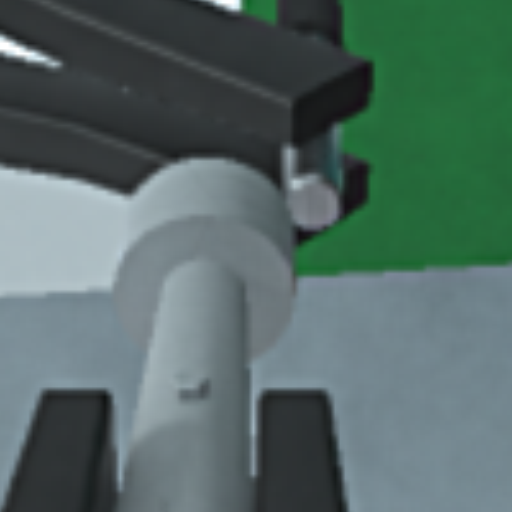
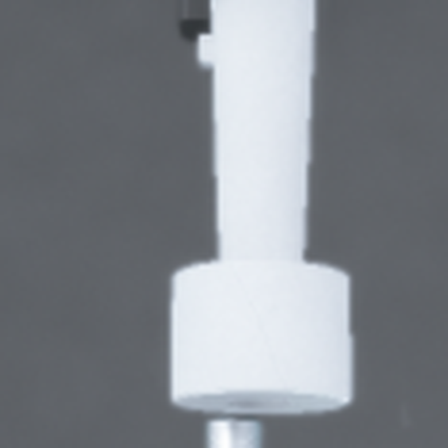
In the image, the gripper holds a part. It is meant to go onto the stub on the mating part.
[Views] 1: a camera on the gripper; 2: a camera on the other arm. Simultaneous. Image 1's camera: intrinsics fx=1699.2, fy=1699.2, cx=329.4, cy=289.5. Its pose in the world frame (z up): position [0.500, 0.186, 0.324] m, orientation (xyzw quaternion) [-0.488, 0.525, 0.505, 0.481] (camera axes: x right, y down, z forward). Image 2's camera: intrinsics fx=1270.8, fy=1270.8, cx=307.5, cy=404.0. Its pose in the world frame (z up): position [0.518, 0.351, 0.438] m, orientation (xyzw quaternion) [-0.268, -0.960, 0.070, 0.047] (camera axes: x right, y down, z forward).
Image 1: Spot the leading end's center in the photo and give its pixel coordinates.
[209, 233]
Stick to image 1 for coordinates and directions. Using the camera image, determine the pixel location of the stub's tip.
[313, 204]
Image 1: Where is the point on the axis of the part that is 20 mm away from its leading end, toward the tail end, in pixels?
[199, 355]
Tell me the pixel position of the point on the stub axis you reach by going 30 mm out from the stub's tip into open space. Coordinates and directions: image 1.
[318, 395]
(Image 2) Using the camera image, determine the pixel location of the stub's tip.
[233, 417]
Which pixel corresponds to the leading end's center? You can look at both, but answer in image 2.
[260, 403]
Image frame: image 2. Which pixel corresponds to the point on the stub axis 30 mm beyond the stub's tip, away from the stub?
[235, 106]
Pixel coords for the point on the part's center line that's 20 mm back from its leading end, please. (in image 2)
[261, 177]
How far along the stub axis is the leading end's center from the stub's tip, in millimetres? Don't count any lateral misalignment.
0.2 mm
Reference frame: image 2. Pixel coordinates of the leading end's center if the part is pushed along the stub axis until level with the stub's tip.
[260, 405]
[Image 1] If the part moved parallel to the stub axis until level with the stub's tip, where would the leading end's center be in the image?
[209, 233]
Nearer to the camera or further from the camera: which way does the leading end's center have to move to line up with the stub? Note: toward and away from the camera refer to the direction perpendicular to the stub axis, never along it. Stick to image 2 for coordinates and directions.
further
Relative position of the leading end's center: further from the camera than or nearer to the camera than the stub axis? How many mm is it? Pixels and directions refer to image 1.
3.2 mm further
